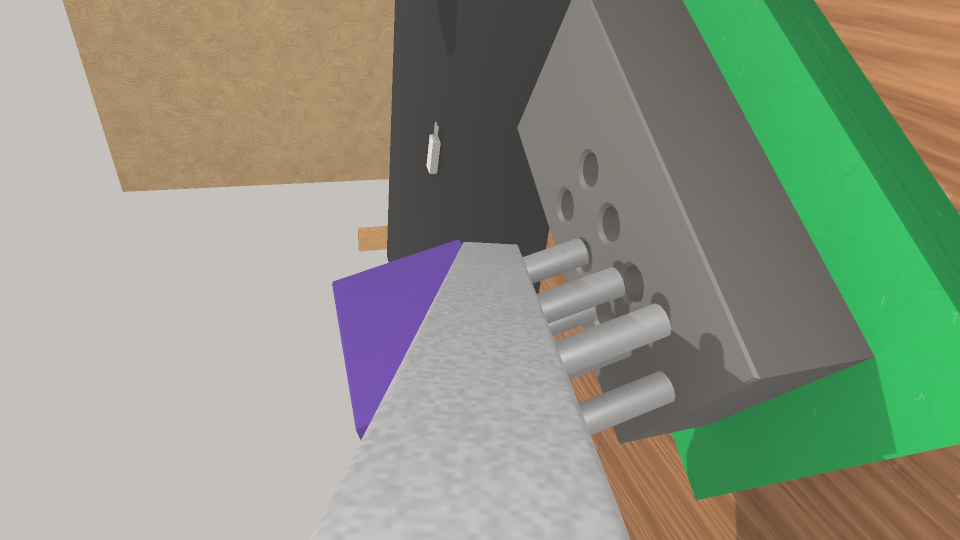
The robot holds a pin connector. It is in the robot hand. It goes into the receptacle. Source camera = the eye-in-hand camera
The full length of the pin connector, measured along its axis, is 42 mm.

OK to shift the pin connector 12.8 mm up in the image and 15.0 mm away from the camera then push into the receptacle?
No. Swing the pin connector's rear end 13 degrees up in the image and 9 degrees towards the camera, pivoting on its leading end. Roll it 38 degrees clockwise, as seen from its rear end. Then make that move, and push it straight in.
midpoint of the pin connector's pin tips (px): (620, 313)
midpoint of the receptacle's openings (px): (594, 241)
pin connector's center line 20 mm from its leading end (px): (504, 356)
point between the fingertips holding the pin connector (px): (484, 347)
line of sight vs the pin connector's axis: 69 degrees
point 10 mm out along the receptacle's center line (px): (545, 245)
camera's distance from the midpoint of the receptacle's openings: 11.0 cm
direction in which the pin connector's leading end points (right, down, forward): [0.93, -0.32, 0.16]
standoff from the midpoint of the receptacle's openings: 5.3 mm
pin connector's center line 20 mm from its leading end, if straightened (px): (503, 329)
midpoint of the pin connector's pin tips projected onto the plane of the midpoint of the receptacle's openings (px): (649, 309)
